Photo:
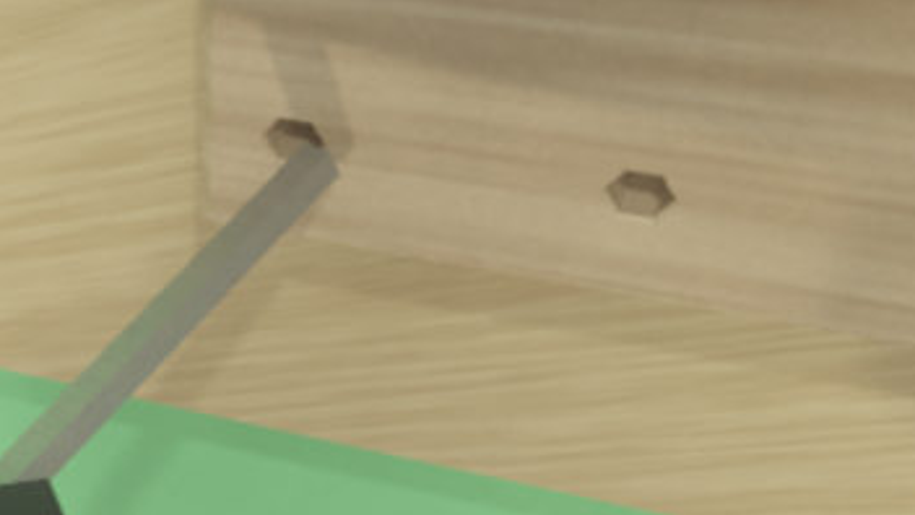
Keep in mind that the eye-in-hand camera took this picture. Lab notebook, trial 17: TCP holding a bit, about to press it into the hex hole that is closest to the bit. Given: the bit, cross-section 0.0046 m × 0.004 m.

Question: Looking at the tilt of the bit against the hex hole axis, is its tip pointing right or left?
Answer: right
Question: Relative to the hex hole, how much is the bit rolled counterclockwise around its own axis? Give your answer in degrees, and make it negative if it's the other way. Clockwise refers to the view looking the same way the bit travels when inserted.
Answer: 0
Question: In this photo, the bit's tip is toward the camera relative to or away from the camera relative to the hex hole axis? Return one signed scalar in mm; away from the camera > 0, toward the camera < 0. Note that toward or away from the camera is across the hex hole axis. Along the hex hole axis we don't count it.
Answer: -1
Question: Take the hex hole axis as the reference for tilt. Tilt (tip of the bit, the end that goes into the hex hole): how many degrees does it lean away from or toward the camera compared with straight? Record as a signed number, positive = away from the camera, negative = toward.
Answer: -4°
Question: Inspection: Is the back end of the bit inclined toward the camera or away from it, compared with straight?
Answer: The back end is inclined 4° away from the camera.
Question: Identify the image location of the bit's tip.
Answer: (317, 164)
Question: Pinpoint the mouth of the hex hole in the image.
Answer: (293, 142)
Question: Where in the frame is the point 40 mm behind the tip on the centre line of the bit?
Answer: (41, 452)
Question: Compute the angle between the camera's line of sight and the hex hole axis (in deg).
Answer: 41°
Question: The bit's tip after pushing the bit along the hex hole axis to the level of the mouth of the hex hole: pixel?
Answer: (324, 149)
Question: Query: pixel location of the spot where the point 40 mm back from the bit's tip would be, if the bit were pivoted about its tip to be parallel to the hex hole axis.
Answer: (166, 495)
